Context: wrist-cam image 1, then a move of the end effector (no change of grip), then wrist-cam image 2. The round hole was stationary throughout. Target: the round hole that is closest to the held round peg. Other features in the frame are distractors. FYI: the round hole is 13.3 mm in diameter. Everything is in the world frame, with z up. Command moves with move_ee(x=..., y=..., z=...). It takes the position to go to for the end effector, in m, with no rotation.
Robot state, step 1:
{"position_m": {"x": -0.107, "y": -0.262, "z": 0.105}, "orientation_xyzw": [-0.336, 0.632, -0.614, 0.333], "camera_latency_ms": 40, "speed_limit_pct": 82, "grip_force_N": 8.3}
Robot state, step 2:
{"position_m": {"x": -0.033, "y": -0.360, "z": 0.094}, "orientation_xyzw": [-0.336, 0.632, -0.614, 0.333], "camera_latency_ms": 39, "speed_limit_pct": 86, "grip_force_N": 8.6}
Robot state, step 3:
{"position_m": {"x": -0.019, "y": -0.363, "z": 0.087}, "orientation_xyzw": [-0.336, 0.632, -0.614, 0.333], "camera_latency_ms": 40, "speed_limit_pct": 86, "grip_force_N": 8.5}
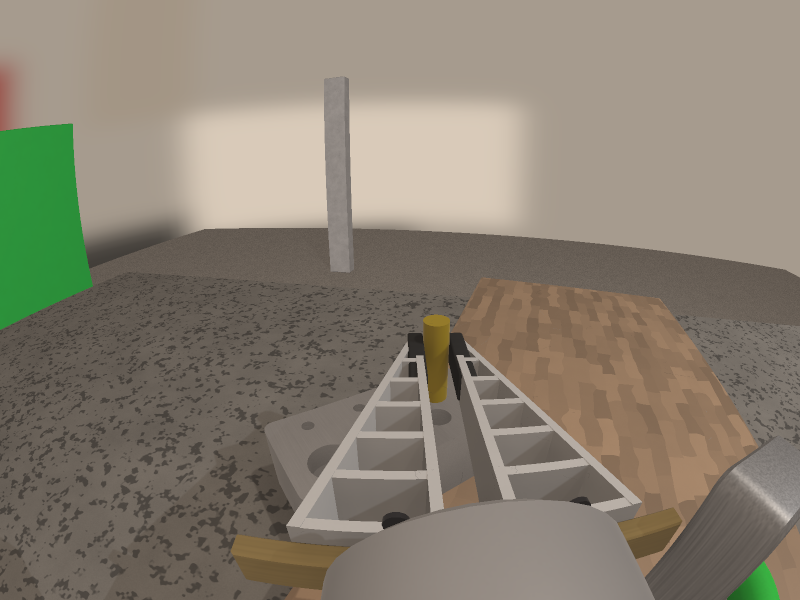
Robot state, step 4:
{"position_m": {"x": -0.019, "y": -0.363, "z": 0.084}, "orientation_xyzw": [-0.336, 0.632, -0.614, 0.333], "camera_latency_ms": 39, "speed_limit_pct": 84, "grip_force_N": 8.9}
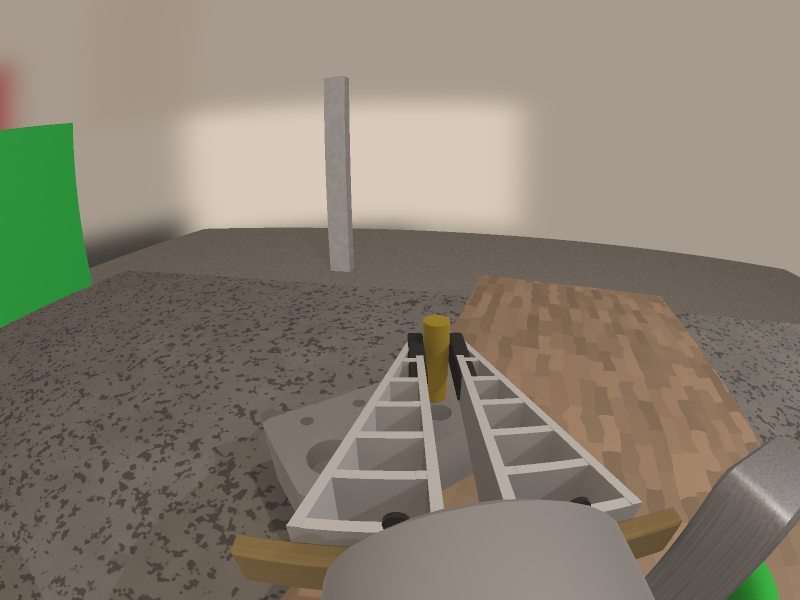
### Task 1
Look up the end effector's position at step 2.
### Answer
{"x": -0.033, "y": -0.360, "z": 0.094}

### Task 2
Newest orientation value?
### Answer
[-0.336, 0.632, -0.614, 0.333]

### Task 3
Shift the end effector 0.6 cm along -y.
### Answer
move_ee(x=-0.019, y=-0.369, z=0.084)
